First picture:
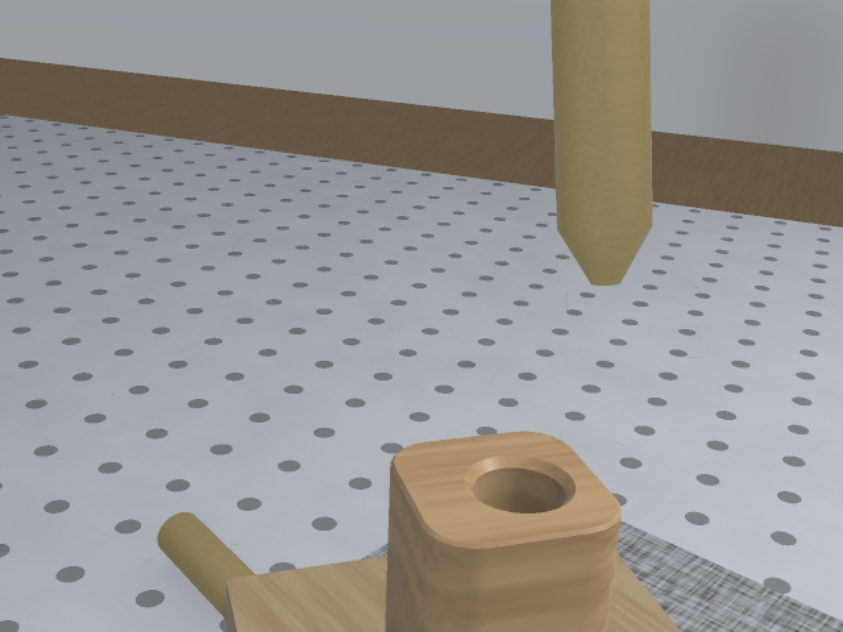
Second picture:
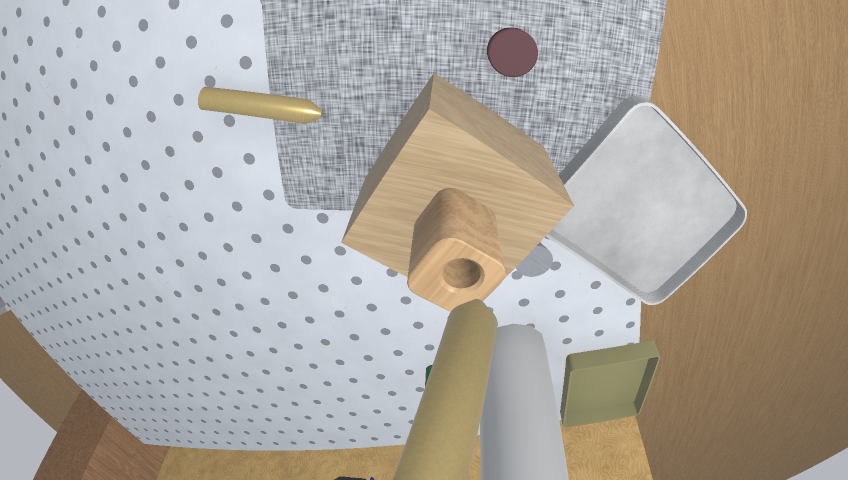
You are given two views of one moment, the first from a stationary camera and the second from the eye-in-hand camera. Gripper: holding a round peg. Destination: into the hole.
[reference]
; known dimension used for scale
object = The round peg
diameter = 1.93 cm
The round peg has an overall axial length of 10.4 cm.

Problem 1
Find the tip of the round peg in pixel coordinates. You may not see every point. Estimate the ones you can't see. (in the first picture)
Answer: (605, 283)
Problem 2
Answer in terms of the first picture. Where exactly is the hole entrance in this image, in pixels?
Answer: (519, 483)
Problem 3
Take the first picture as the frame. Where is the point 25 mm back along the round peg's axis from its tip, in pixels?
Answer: (603, 161)
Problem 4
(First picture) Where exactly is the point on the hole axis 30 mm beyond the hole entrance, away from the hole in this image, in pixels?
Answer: (530, 352)
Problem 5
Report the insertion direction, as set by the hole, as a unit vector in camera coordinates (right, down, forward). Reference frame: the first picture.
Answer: [-0.04, 0.93, 0.37]
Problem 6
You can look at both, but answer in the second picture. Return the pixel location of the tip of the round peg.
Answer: (477, 305)
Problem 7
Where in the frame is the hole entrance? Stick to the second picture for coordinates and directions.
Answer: (461, 276)
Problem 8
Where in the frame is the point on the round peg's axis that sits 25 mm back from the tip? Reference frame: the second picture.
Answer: (466, 346)
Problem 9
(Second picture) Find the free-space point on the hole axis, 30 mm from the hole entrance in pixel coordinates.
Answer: (463, 318)
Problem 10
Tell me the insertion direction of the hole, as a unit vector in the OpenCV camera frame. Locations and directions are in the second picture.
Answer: [0.05, -0.57, 0.82]
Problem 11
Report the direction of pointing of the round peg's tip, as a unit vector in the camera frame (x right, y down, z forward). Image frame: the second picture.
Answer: [0.25, -0.47, 0.85]
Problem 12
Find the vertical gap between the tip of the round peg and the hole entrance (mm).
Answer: 41.0 mm
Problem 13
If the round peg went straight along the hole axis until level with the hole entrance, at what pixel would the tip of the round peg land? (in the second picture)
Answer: (472, 246)
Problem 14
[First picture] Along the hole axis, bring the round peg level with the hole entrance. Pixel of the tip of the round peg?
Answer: (586, 457)
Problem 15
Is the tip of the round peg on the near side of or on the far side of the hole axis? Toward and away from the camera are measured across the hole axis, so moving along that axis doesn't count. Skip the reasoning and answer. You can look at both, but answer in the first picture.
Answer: Far side
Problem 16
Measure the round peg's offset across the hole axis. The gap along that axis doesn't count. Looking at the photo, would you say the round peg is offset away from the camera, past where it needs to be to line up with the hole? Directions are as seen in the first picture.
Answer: Yes
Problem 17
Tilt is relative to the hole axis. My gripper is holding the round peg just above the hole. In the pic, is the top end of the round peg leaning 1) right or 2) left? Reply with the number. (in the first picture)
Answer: 2
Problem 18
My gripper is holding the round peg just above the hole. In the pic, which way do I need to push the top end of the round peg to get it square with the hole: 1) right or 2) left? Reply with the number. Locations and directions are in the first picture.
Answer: 1
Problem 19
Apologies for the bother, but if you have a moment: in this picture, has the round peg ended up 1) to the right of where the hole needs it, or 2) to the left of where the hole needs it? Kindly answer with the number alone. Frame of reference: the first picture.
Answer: 1
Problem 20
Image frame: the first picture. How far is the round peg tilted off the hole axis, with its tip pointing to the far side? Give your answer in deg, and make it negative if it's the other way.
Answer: -11
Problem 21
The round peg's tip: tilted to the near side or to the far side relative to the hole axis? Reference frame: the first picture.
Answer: Near side
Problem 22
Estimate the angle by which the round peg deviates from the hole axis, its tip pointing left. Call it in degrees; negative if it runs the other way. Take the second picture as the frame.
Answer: -11
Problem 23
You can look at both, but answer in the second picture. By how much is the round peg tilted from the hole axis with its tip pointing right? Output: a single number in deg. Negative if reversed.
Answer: 11
